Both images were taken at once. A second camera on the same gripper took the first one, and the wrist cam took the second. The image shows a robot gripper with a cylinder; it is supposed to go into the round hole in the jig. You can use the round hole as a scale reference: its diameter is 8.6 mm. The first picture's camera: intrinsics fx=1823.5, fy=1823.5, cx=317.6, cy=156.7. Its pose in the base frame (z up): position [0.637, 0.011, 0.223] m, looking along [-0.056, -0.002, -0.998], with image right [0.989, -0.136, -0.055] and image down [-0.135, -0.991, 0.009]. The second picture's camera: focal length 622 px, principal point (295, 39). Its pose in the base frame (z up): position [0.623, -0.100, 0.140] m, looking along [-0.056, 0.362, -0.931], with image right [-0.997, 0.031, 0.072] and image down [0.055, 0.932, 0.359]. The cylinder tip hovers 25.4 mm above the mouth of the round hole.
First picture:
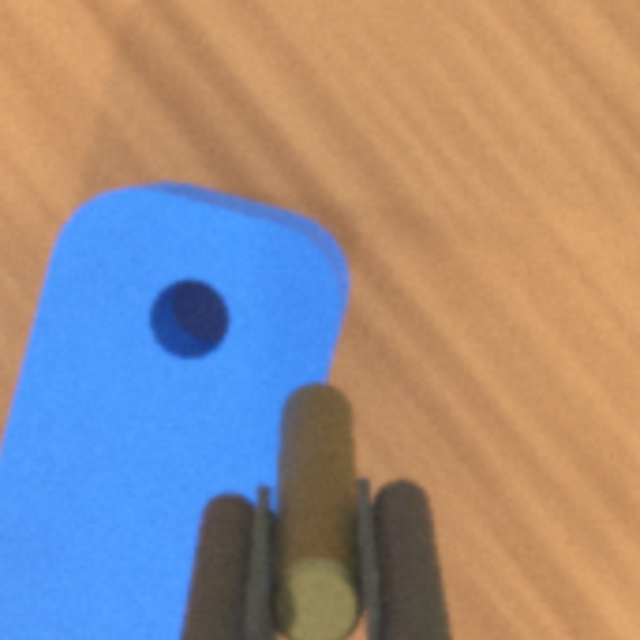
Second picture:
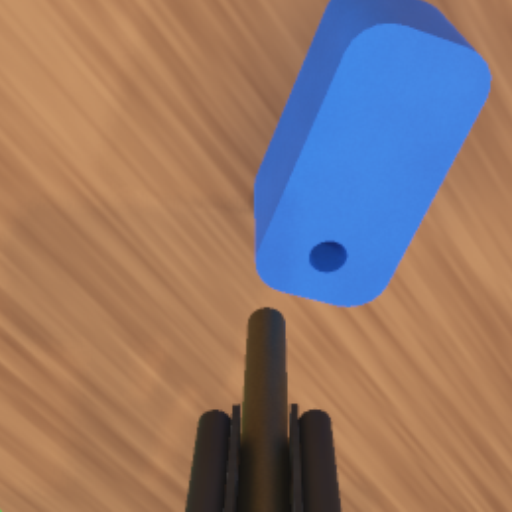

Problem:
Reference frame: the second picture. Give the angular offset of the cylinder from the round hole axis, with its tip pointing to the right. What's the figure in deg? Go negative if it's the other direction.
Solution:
1
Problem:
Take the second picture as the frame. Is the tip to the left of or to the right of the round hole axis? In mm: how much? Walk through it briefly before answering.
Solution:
Tip at (266, 322), round hole at (328, 256)
Gap along the axis ≈ 25.4 mm
Pushed straight in, it lands at (263, 230)
Its miss has a component of 61.6 px to the left
Scale that way ≈ 4.55 px/mm
Offset = 61.6 / 4.55 = 13.5 mm
Final answer: 13.5 mm left
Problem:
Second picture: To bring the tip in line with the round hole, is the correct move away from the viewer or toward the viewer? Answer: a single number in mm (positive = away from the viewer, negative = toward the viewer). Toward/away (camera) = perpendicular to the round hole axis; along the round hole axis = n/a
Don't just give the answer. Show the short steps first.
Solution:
Tip at (266, 322), round hole at (328, 256)
Gap along the axis ≈ 25.4 mm
Pushed straight in, it lands at (263, 230)
Its miss has a component of 33.8 px toward the viewer
Scale that way ≈ 3.69 px/mm
Offset = 33.8 / 3.69 = 9.2 mm
Final answer: 9.2
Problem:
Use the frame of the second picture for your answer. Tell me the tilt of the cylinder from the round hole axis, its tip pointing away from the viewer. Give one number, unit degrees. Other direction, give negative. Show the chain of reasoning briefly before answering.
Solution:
If it were straight, the cylinder would be seen about 46° from end-on
It's seen about 36° from end-on
Its tail end leans 46 - 36 = 10° toward the viewer, so its tip points away from the viewer
Final answer: 10
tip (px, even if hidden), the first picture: (316, 415)
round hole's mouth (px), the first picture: (189, 319)
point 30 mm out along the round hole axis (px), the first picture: (147, 351)
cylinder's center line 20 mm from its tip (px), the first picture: (316, 492)
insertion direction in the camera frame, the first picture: [0.06, -0.01, 1.00]
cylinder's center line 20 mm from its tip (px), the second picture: (265, 409)
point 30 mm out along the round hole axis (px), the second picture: (348, 372)
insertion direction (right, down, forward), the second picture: [-0.07, -0.36, 0.93]
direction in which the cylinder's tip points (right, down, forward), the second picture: [-0.03, -0.19, 0.98]
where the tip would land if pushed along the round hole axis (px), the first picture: (330, 379)
